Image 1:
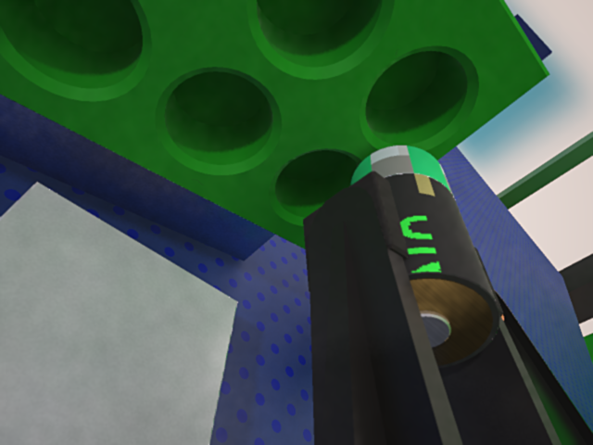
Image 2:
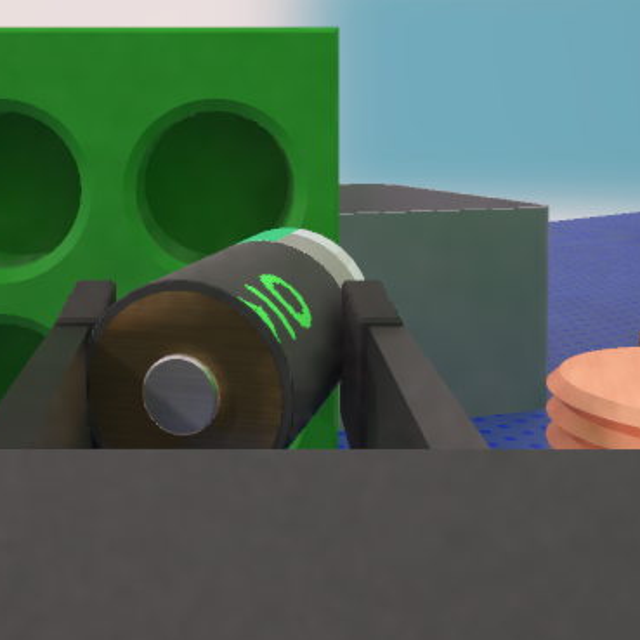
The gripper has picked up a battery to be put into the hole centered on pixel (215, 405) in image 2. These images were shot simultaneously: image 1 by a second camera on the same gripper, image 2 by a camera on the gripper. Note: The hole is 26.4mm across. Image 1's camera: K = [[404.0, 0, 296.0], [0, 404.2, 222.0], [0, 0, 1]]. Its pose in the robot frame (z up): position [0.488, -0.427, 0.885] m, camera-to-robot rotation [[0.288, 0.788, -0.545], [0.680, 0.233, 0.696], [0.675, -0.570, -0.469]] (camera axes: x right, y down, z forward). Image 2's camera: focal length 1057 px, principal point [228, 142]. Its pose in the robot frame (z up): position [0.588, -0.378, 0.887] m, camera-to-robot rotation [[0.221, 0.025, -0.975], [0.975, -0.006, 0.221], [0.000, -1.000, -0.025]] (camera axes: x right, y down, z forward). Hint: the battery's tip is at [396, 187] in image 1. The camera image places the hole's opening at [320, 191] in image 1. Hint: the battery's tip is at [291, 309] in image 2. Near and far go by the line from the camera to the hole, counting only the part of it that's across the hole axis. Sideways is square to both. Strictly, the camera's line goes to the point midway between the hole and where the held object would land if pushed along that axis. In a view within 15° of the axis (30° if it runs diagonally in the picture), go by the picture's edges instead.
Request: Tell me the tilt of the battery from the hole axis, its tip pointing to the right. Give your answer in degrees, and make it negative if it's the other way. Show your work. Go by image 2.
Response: Tip at [291, 309]
50 mm back along its center line: [182, 393]
If it were straight, that would be at [317, 391]
The difference has a component of 134.6 px to the left
At about 8.88 px/mm, that's 134.6 / 8.88 = 15.2 mm
Its back end leans asin(15.2 / 50) = 18° that way, so its tip points to the right
=> 18

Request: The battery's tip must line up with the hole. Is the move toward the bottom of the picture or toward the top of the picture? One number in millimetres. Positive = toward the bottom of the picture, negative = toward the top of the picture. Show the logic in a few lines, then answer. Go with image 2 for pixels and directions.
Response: Tip at [291, 309], hole at [215, 405]
Gap along the axis ≈ 6.1 mm
Pushed straight in, it lands at [289, 302]
Its miss has a component of 103.4 px toward the top of the picture
Scale that way ≈ 6.04 px/mm
Offset = 103.4 / 6.04 = 17.1 mm
=> 17.1

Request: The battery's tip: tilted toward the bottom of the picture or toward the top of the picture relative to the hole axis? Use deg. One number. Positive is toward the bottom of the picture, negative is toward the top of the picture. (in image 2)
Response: -1
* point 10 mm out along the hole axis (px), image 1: [326, 215]
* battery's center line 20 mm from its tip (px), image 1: [404, 229]
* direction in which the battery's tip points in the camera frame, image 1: [0.11, -0.57, 0.81]
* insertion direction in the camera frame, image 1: [-0.13, -0.72, 0.68]
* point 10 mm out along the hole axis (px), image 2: [214, 423]
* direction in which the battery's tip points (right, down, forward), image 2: [0.30, -0.04, 0.95]
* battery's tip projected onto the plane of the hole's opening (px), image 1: [390, 174]

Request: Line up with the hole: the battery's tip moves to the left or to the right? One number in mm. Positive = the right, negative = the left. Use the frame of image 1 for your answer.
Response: -20.8

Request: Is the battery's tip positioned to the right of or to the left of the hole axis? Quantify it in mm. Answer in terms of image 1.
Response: 20.8 mm right
